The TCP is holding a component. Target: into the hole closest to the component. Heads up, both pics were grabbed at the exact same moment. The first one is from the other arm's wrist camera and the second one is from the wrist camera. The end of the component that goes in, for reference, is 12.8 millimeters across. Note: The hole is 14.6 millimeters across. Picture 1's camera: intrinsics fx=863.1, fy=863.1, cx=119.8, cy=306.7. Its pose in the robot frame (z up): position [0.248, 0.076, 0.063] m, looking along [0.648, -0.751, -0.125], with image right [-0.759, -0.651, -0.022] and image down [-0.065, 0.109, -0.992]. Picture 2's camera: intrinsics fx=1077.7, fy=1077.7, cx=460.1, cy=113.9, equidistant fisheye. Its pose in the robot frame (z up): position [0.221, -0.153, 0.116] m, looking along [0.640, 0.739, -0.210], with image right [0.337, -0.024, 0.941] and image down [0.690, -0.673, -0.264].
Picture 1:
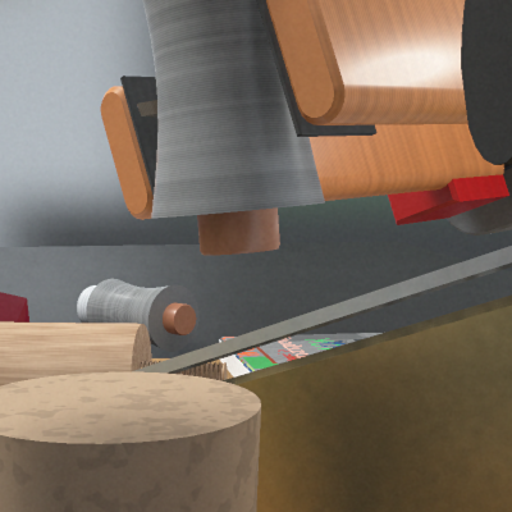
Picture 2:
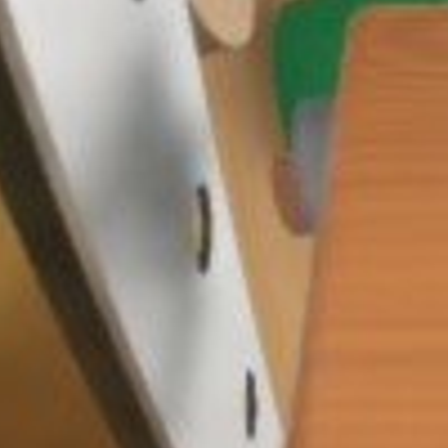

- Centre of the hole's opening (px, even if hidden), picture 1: (252, 334)
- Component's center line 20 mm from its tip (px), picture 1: (230, 125)
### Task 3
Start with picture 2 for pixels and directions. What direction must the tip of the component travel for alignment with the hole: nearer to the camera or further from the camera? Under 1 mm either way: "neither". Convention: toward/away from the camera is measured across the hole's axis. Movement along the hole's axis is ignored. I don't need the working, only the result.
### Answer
Further
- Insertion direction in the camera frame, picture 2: [-1.00, 0.02, -0.04]
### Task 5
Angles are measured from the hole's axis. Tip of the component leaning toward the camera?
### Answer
No
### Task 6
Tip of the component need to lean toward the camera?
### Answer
Yes
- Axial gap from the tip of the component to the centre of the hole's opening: 13.2 mm
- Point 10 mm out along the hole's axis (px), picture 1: (233, 277)
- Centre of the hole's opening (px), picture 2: (203, 228)
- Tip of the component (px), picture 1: (240, 251)
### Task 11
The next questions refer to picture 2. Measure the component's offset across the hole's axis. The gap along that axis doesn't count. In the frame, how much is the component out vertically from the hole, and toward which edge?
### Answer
4.7 mm, toward the top edge
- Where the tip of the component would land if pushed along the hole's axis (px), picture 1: (265, 329)
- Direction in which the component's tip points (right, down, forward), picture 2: [-0.96, 0.24, 0.15]
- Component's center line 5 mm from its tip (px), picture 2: (317, 189)
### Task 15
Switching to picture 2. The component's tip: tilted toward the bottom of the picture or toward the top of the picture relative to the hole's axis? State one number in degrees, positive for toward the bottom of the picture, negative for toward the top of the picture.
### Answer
+12.3
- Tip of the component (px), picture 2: (286, 197)
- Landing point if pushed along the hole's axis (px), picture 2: (201, 197)
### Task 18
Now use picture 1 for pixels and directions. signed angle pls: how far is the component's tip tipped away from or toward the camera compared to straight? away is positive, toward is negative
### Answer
+10.3°
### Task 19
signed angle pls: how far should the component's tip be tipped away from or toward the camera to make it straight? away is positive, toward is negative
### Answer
-10.3°
